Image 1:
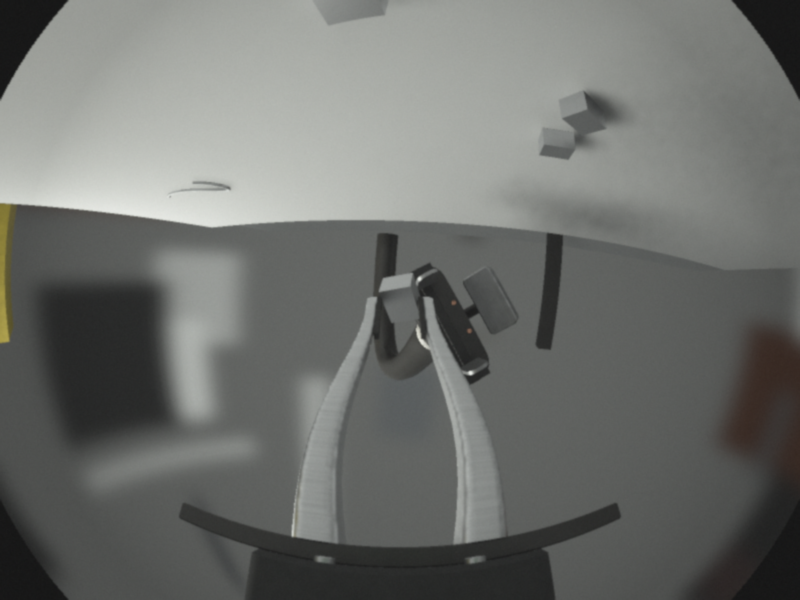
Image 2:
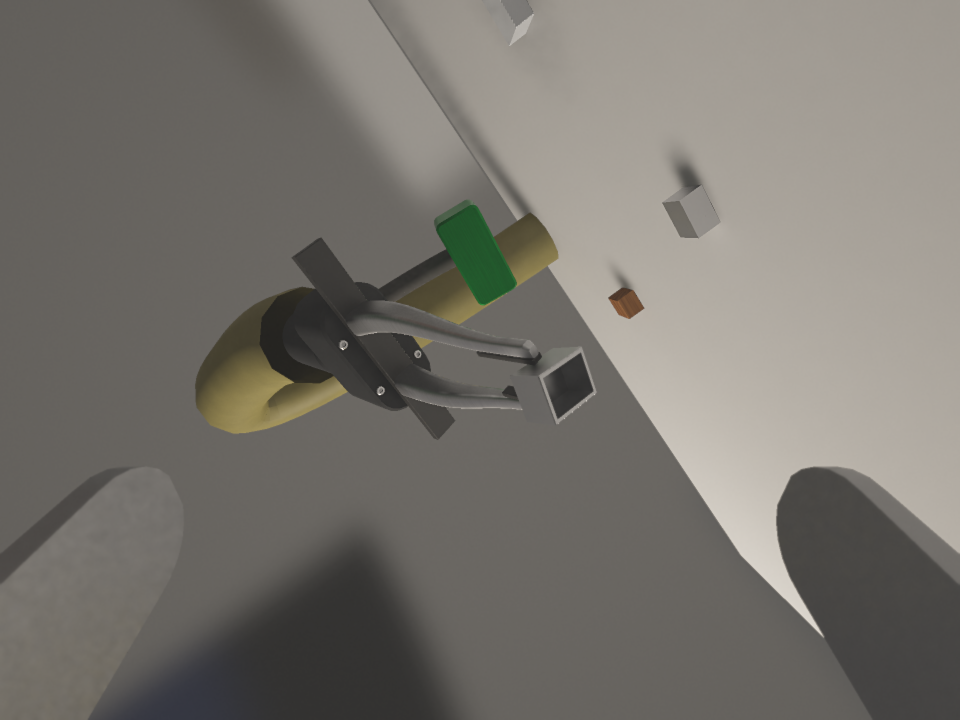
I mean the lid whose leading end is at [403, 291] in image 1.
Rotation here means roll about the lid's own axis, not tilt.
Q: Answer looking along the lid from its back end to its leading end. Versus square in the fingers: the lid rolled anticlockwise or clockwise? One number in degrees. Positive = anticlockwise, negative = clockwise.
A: 17
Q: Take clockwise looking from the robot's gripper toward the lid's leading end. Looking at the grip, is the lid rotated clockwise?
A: No
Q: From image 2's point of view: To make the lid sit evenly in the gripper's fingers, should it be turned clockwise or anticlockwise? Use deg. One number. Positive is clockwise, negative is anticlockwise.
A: -17
